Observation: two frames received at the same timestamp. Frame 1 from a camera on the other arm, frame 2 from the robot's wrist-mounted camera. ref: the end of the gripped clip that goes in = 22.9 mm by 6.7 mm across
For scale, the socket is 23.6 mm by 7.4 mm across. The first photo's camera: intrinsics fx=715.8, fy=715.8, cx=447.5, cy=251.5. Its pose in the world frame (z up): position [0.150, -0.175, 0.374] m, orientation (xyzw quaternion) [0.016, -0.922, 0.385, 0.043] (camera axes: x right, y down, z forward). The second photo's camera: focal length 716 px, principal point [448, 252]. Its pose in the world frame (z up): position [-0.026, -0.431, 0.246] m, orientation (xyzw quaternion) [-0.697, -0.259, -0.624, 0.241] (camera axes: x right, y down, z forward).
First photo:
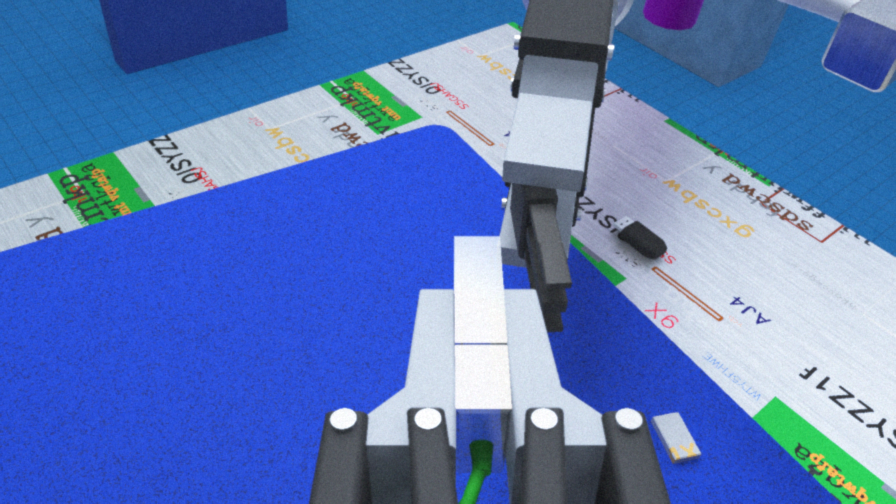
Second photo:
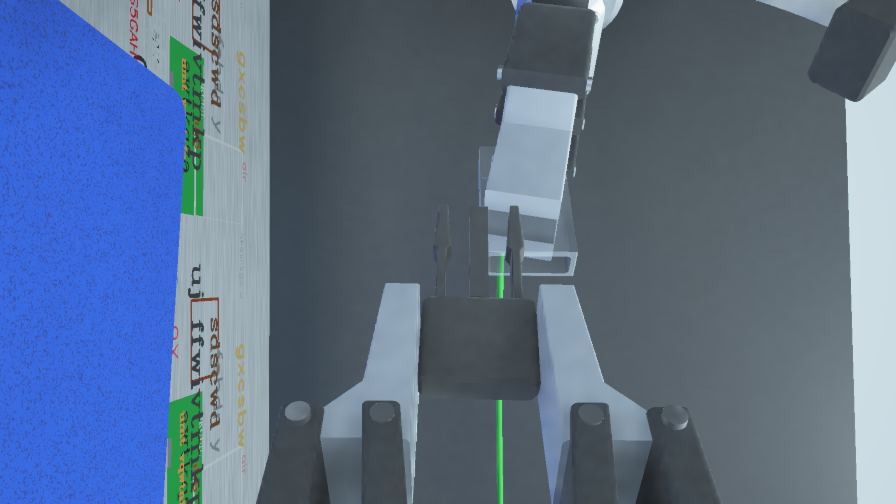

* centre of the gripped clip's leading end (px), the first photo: [554, 308]
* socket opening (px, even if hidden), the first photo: [475, 272]
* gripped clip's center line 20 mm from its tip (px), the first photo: [542, 253]
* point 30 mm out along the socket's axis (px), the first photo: [472, 190]
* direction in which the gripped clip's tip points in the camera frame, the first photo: [0.06, 0.73, -0.69]
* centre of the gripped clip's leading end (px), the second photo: [478, 213]
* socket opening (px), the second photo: [528, 264]
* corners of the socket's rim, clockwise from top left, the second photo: [488, 255], [571, 256], [568, 273], [487, 272]
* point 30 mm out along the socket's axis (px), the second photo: [536, 352]
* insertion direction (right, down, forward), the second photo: [0.01, -0.75, 0.66]
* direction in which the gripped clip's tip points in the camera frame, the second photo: [0.03, -0.79, 0.61]
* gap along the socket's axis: 0.1 cm
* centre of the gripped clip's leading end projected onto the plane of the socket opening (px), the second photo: [478, 211]
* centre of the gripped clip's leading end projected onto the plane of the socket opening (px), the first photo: [554, 310]

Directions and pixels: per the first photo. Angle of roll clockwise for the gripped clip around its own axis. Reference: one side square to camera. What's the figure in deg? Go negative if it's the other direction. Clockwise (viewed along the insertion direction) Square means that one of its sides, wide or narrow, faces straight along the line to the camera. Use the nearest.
-14

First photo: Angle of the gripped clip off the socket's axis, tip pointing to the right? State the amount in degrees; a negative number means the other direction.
4

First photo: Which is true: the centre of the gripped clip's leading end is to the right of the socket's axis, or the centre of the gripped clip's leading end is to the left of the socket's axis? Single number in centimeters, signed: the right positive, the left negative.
1.9

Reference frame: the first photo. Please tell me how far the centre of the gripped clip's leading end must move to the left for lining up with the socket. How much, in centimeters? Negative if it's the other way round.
1.9

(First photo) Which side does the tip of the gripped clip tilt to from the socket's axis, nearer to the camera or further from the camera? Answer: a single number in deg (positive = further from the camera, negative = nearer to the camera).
-1

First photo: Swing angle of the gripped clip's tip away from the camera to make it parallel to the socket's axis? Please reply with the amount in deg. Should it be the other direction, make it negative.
1

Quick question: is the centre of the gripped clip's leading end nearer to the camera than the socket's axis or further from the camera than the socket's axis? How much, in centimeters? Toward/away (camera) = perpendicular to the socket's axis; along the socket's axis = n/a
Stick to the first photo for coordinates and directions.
1.8 cm further

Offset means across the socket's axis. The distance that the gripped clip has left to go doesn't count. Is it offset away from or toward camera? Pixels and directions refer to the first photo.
Away

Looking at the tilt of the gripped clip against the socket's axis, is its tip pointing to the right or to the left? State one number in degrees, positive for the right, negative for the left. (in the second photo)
1
